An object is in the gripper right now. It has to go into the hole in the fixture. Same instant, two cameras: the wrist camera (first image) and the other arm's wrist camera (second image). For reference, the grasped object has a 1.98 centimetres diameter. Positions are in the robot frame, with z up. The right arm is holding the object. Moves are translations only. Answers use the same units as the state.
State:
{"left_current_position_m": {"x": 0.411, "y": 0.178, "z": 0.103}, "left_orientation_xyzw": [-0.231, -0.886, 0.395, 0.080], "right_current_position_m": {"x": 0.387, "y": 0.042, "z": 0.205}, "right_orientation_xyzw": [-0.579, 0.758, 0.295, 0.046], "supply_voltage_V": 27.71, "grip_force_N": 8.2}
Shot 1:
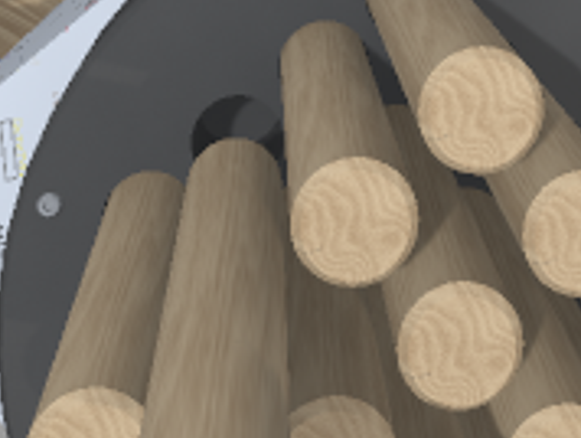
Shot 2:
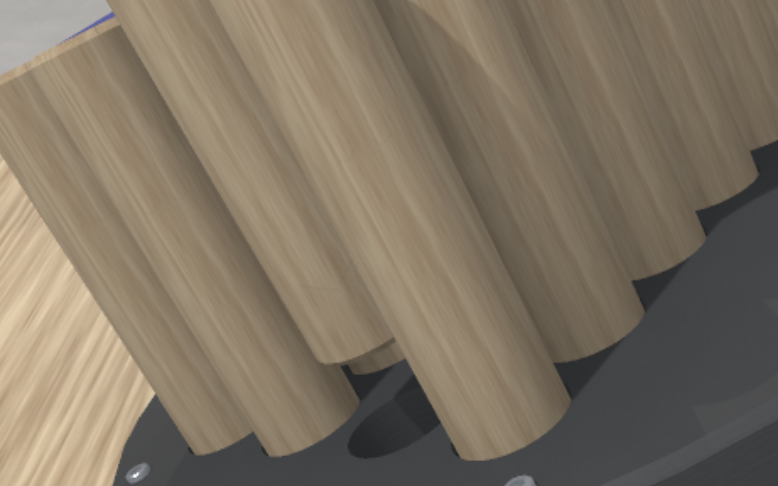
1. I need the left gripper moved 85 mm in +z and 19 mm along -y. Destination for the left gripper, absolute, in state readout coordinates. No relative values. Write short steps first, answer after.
Now at {"x": 0.411, "y": 0.178, "z": 0.103}
Move by {"x": 0.000, "y": -0.019, "z": 0.085}
x: 0.411 + 0.000 = 0.411
y: 0.178 - 0.019 = 0.159
z: 0.103 + 0.085 = 0.188
Answer: {"x": 0.411, "y": 0.159, "z": 0.188}
